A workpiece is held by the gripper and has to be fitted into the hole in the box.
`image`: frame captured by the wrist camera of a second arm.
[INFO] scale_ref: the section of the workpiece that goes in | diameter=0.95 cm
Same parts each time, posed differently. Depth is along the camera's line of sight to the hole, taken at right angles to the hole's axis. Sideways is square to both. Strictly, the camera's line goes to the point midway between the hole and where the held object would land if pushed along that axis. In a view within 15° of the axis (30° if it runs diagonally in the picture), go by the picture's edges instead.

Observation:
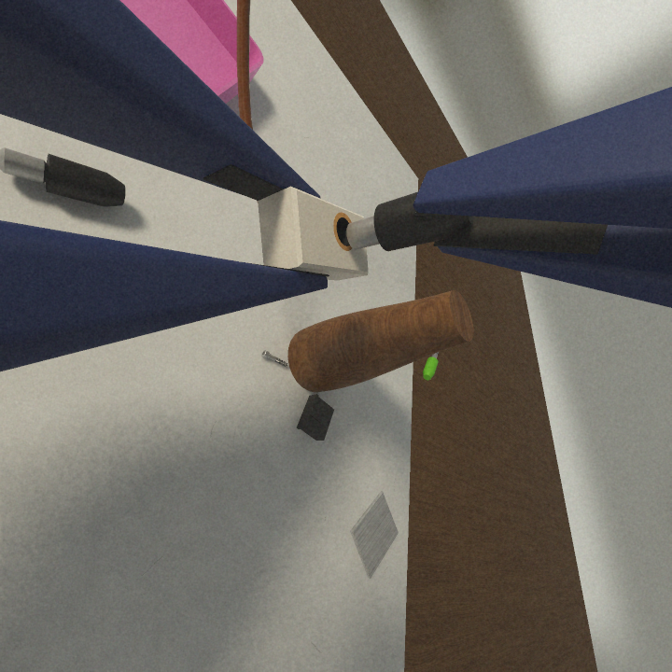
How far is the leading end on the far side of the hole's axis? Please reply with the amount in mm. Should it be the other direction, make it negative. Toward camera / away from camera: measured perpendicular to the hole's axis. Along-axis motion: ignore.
2.5
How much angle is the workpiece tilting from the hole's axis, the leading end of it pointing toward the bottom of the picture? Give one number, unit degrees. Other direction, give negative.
0
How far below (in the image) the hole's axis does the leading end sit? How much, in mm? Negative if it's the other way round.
2.3
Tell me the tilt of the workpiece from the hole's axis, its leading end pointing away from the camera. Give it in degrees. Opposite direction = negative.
0
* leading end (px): (350, 237)
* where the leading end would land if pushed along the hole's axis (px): (349, 237)
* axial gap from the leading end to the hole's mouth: 0.4 mm

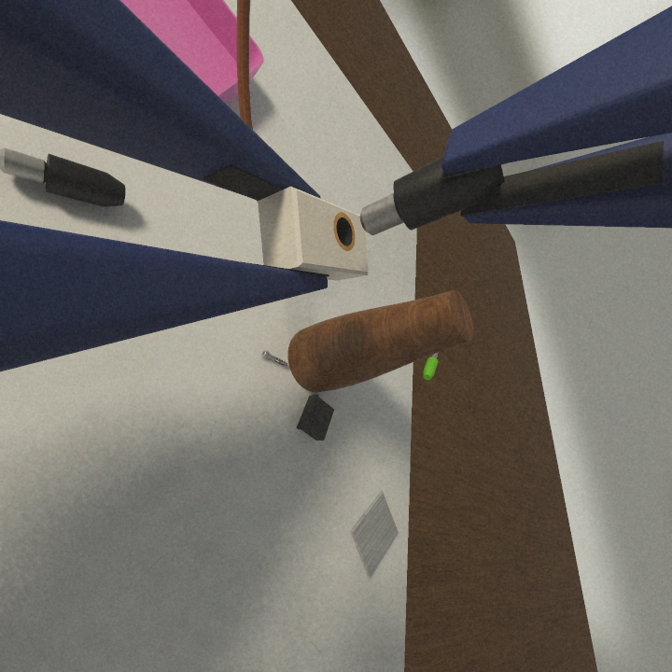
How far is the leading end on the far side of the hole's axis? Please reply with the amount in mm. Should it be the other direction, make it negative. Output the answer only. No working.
-1.3
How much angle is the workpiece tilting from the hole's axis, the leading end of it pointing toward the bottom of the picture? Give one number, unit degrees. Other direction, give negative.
7
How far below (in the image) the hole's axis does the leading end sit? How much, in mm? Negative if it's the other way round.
-0.9
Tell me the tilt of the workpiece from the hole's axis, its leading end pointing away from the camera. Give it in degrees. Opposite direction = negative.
-7
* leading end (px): (365, 223)
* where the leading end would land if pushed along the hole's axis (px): (342, 229)
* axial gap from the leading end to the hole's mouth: 9.4 mm

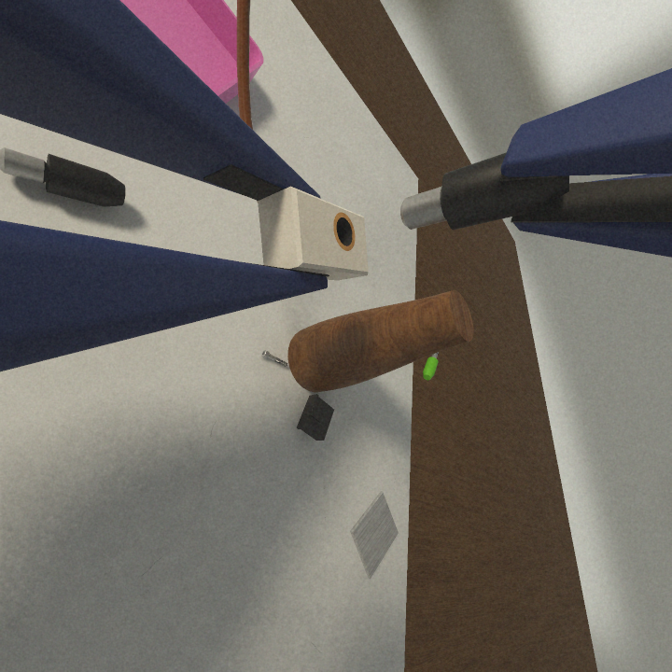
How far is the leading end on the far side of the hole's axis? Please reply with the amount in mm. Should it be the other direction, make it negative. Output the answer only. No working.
0.0
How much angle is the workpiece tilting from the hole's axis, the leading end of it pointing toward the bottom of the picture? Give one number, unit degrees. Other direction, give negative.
0
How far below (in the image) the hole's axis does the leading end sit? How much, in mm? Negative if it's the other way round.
0.0
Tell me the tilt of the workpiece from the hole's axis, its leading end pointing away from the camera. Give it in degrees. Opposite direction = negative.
0
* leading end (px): (404, 215)
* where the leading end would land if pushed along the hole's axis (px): (344, 231)
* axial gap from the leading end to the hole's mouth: 22.9 mm

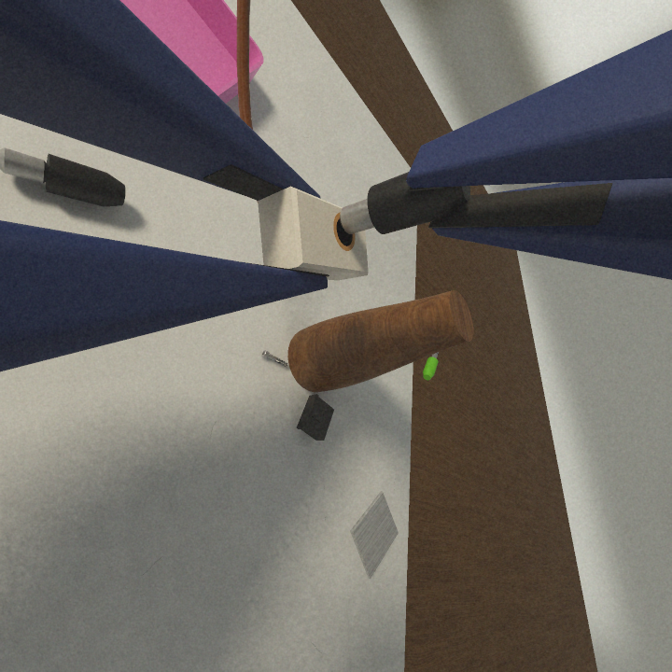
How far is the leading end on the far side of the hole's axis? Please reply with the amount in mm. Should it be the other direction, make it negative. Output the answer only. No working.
1.5
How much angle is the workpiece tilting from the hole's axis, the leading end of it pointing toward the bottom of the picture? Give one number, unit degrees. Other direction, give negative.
1
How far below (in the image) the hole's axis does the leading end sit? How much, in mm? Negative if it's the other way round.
-3.3
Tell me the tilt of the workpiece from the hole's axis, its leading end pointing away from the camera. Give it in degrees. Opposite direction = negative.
0
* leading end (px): (344, 221)
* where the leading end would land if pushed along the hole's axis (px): (344, 221)
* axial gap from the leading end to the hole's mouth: 0.2 mm

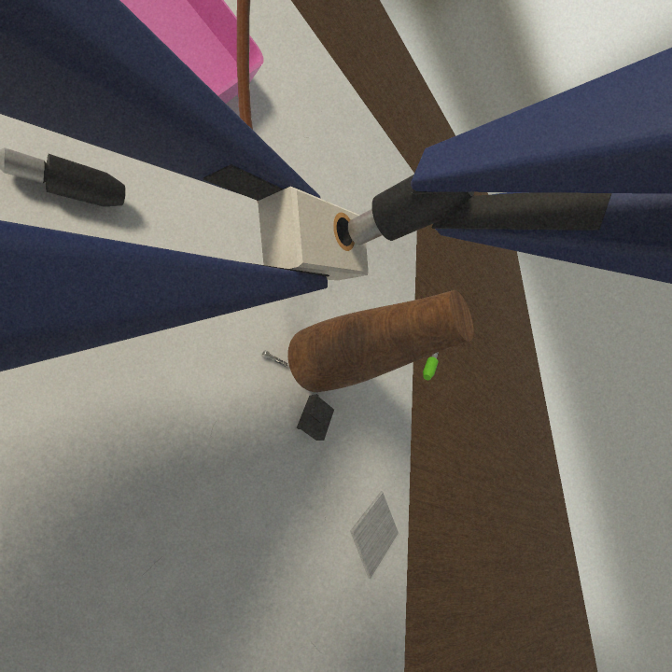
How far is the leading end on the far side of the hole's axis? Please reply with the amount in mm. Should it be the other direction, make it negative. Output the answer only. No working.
3.7
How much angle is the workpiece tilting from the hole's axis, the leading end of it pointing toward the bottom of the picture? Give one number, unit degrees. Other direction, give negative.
9
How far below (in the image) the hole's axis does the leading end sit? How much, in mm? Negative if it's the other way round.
1.4
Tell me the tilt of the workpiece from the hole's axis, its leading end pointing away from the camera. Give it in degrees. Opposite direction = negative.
2
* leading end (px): (353, 233)
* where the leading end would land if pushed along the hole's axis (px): (350, 234)
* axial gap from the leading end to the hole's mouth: 1.1 mm

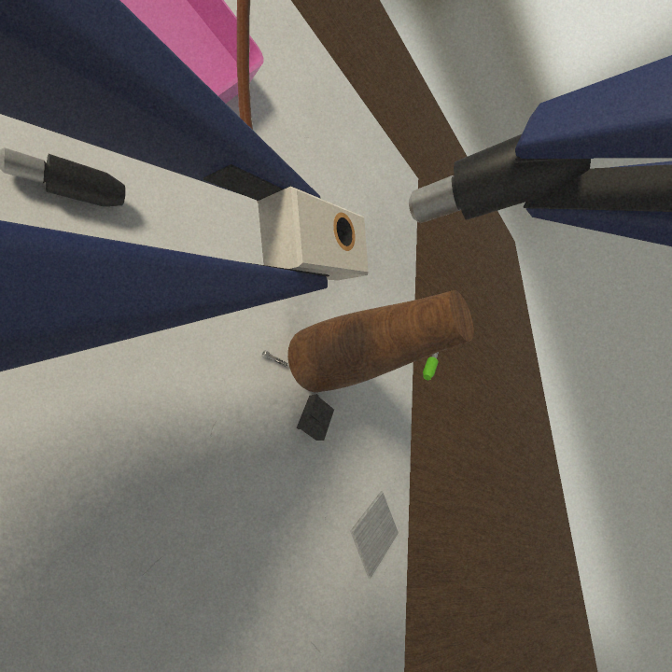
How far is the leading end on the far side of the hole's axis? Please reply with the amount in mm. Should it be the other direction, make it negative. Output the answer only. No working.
-1.9
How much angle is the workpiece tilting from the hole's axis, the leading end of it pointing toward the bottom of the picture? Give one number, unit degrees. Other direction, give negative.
3
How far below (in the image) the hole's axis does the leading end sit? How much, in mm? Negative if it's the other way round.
-1.1
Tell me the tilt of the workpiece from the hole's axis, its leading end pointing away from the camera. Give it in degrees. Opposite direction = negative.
-4
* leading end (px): (412, 208)
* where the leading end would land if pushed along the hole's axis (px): (341, 229)
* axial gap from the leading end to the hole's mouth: 26.5 mm

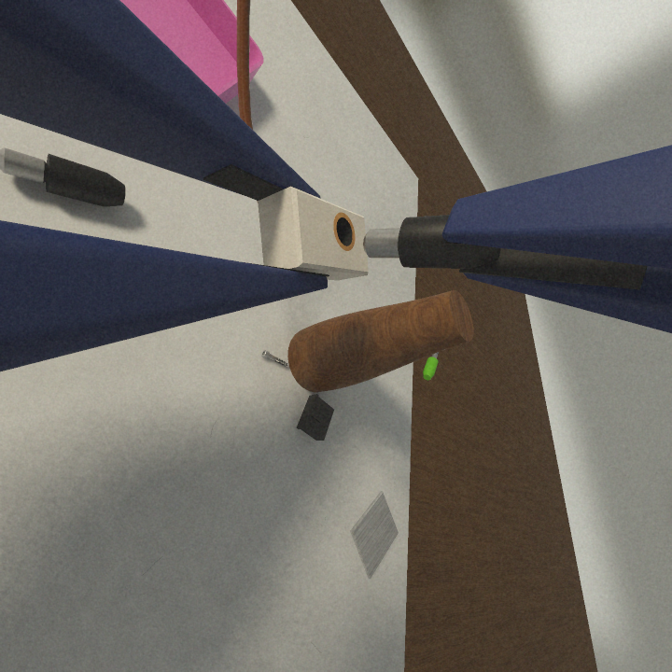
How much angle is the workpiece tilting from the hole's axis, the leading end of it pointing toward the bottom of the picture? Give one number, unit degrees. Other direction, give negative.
-11
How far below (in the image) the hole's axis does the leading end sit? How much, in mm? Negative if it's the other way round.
5.8
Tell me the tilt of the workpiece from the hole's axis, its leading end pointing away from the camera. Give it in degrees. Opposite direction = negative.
-2
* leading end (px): (367, 243)
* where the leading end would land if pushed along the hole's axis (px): (348, 248)
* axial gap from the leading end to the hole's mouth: 8.1 mm

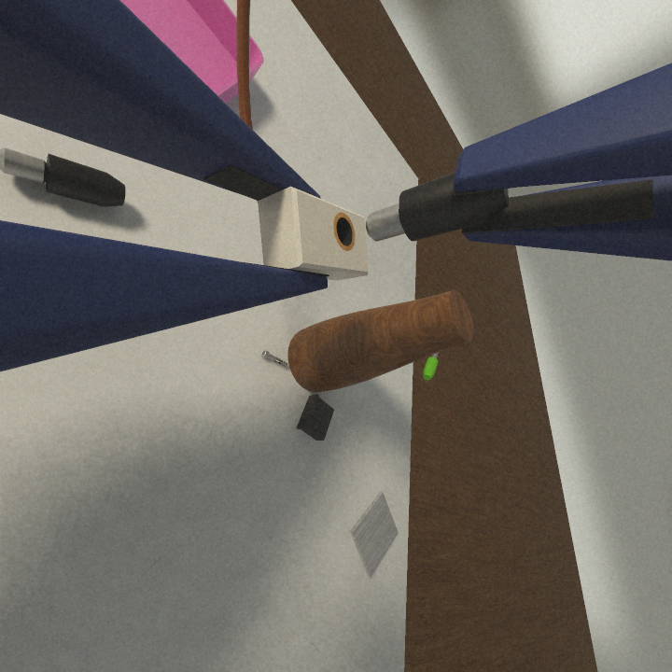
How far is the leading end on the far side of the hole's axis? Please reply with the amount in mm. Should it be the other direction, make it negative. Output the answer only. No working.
1.3
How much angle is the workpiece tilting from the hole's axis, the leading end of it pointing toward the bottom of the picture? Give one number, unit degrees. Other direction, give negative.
2
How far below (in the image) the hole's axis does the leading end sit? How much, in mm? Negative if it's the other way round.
1.2
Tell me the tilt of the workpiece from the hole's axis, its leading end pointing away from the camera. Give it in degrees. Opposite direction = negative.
-1
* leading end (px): (370, 228)
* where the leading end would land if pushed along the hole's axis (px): (347, 234)
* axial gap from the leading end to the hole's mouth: 9.6 mm
